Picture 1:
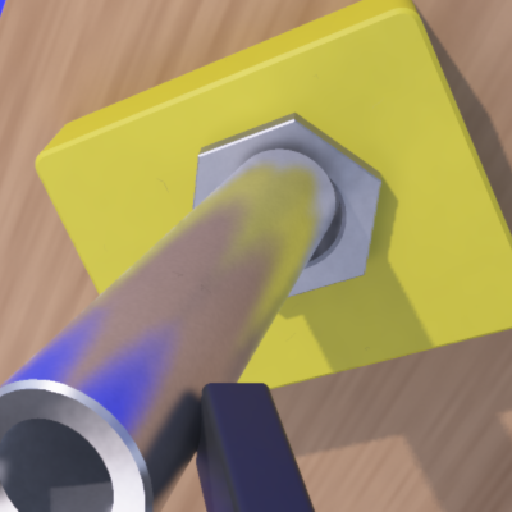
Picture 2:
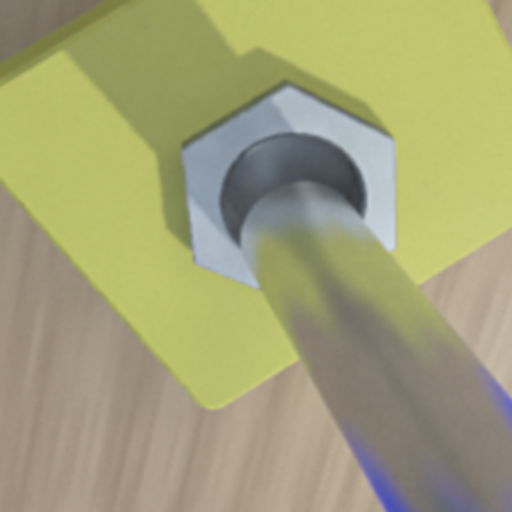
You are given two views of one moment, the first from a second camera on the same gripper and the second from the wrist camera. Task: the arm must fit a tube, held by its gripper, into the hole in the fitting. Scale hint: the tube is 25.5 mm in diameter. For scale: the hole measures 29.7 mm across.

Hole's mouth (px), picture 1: [280, 215]
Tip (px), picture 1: [282, 199]
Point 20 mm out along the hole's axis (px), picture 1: [276, 249]
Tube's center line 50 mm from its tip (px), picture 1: [226, 267]
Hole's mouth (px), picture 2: [295, 202]
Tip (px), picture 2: [300, 236]
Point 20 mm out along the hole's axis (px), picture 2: [305, 235]
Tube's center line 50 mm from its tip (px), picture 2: [381, 354]
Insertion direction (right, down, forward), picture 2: [-0.30, -0.40, 0.87]
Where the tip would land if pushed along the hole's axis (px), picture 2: [297, 228]
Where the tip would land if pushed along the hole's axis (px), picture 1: [282, 192]

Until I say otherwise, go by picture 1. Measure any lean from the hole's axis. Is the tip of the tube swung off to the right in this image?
Yes.

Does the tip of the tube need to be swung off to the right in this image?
No.

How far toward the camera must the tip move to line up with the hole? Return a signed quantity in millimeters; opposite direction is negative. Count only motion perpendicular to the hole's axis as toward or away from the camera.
-6.3

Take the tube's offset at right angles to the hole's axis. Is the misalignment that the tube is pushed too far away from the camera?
No

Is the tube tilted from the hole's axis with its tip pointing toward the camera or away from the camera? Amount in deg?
Away, 4.8°

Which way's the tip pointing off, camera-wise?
Away from the camera.

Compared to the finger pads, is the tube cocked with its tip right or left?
Right

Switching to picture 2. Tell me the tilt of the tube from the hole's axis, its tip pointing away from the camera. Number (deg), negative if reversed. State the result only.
-6.7
